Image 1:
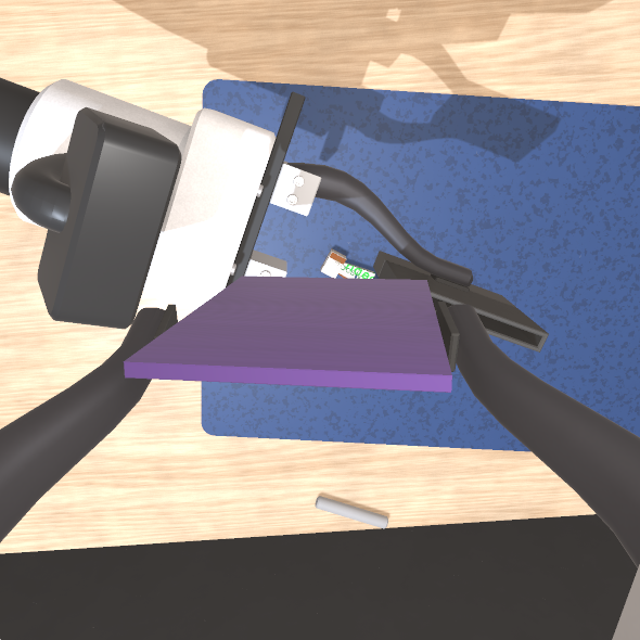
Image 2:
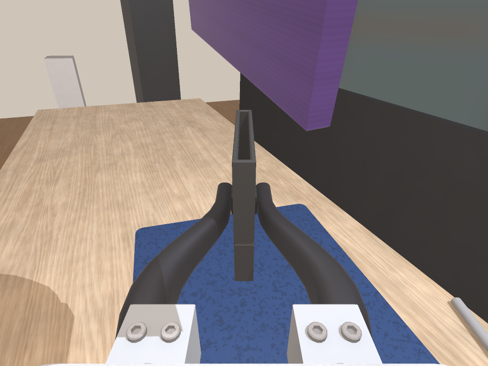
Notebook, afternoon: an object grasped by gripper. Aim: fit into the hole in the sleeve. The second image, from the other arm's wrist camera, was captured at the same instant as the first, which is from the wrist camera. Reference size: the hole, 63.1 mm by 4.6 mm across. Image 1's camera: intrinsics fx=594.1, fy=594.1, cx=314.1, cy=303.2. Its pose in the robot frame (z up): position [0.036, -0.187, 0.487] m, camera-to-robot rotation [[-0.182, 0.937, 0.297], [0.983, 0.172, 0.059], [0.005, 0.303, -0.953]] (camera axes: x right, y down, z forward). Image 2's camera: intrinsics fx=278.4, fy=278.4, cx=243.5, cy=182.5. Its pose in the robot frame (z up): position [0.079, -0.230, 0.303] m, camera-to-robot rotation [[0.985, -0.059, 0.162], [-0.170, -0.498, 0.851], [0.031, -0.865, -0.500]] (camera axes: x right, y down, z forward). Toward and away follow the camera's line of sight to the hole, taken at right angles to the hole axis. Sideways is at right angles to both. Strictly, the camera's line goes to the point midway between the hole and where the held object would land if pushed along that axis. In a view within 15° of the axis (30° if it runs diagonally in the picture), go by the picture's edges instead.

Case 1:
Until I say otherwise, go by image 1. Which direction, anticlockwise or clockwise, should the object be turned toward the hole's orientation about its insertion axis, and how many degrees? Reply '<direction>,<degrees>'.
clockwise,21

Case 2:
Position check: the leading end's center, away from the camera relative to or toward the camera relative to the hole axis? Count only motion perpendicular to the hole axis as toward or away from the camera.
toward

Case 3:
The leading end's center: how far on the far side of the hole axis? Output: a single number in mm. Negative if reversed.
-51

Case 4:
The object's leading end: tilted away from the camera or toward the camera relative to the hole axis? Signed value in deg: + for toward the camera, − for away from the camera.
-7

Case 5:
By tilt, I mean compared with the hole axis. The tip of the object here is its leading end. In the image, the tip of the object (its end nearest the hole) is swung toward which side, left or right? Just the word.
right

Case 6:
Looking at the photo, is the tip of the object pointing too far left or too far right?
It's pointing too far right.

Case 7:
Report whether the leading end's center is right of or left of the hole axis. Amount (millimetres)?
left, 36 mm

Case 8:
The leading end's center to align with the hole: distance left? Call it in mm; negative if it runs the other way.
-36

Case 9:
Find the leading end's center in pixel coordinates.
(332, 282)

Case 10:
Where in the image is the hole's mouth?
(470, 317)

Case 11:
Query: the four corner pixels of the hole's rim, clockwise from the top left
(400, 285), (543, 337), (538, 347), (396, 296)

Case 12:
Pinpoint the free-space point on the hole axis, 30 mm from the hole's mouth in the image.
(493, 342)

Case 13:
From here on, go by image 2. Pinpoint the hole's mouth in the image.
(244, 129)

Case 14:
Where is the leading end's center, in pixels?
(233, 59)

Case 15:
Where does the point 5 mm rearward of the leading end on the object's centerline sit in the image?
(232, 31)

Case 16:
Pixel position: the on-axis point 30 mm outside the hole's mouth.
(244, 57)

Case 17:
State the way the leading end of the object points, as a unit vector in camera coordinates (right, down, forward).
[-0.01, 0.78, 0.63]

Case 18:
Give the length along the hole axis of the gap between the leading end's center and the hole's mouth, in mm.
36 mm

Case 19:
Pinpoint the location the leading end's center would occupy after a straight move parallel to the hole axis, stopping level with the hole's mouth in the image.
(235, 208)

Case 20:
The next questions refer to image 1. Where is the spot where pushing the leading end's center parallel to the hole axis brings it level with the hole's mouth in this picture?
(328, 260)
